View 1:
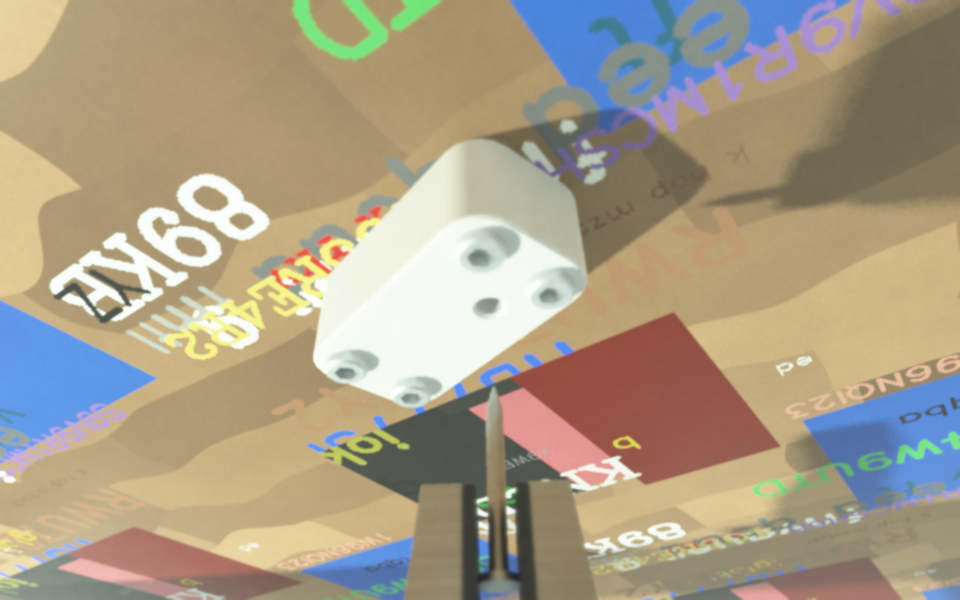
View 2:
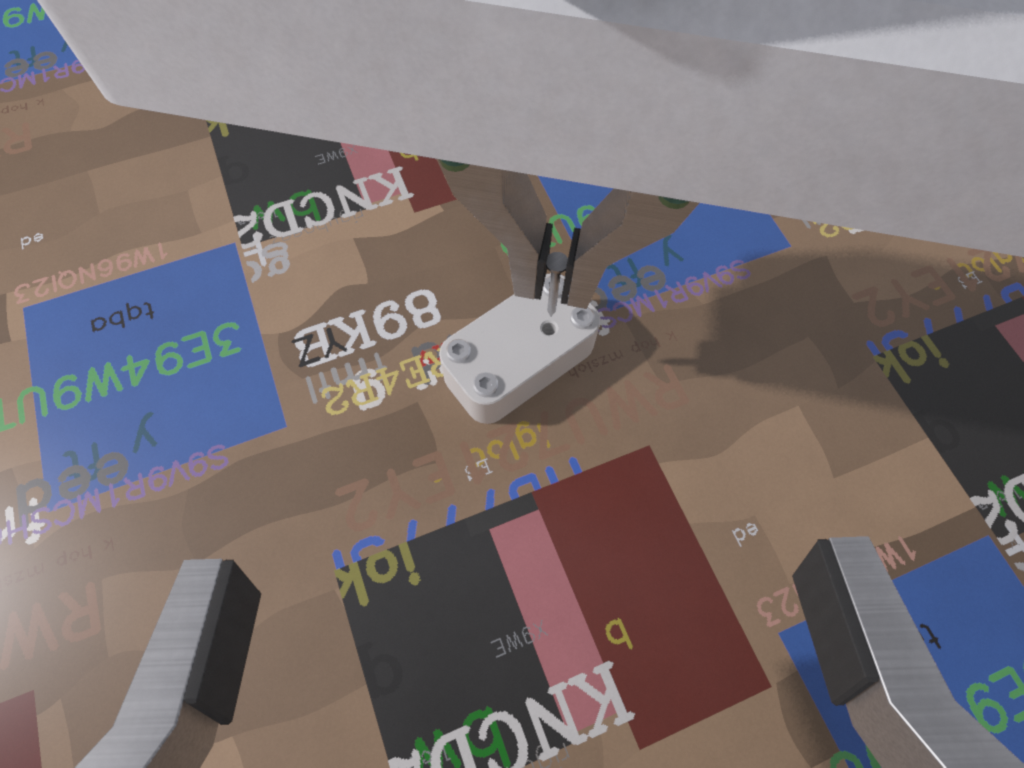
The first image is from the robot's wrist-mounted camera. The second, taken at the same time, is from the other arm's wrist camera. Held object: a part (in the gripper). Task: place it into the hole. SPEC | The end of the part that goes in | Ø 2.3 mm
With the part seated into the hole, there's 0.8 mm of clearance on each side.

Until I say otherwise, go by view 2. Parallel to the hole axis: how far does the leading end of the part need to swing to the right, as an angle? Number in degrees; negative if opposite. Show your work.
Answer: Leading end at (550, 316)
20 mm back along its center line: (555, 276)
If it were straight, that would be at (556, 275)
The difference has a component of 1.0 px to the left
At about 4.29 px/mm, that's 1.0 / 4.29 = 0.2 mm
Its back end leans asin(0.2 / 20) = 1° that way, so its leading end points to the right
Answer: -1

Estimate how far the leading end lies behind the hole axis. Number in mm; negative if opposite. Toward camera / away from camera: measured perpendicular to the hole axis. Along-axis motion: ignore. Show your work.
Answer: View 2: leading end at (550, 316), hole at (549, 328)
View 1: leading end at (493, 387), hole at (489, 308)
Let g be the gap along the axis, d the offset away from view 2's camera, and s the offset to the right in view 2
s ≈ 0.0 mm
In view 2 it looks 3.1 mm out along the axis: 0.47 g + 0.88 d = 3.1
In view 1 it looks 10.8 mm out along the axis: 0.78 g - 0.63 d - 0.03 s = 10.8
Solving: g = 11.7 mm, d = -2.7 mm
Answer: -2.7
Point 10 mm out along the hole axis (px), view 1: (491, 365)
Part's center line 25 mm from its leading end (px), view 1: (498, 575)
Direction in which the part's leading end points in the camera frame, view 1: [-0.01, -0.78, 0.62]
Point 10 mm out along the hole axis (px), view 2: (551, 310)
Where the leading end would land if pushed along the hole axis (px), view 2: (548, 336)
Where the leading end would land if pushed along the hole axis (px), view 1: (491, 319)
